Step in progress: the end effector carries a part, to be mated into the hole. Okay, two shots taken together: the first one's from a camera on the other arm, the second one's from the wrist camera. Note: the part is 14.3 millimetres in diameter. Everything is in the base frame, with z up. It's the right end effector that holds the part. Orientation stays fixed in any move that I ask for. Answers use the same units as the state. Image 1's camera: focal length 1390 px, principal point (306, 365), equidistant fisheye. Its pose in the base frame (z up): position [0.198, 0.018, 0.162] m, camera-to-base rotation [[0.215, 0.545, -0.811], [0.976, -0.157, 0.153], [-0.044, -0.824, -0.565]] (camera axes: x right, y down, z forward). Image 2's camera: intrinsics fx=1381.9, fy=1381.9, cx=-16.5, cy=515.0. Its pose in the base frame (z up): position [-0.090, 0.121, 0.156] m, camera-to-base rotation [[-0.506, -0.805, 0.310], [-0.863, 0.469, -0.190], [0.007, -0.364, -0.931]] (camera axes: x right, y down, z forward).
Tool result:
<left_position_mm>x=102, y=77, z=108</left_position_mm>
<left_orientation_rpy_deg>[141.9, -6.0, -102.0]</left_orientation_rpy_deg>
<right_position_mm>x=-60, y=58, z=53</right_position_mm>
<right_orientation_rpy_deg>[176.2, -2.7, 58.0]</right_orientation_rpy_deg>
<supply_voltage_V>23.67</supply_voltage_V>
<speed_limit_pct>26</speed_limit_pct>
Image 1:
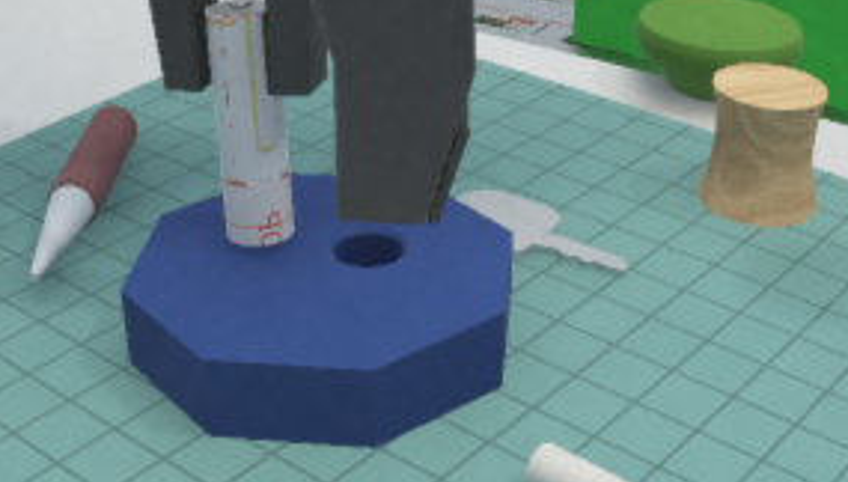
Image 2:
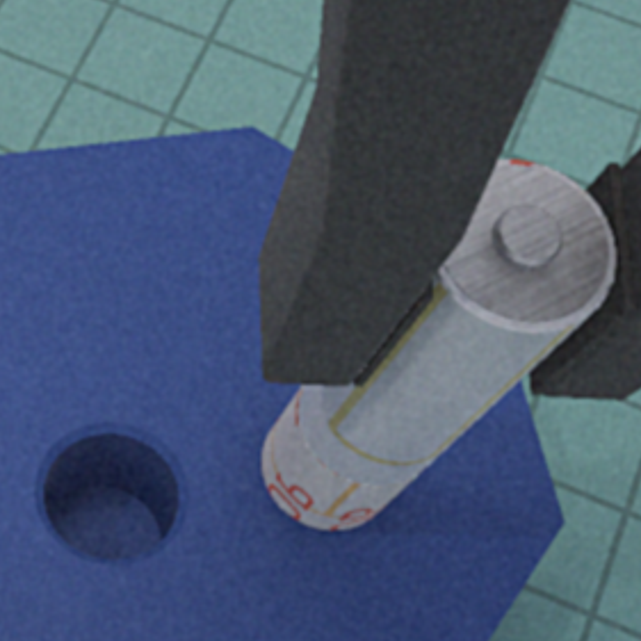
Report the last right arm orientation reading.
[176.2, -2.7, 58.0]
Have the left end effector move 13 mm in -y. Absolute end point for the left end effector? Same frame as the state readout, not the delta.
x=102, y=64, z=108
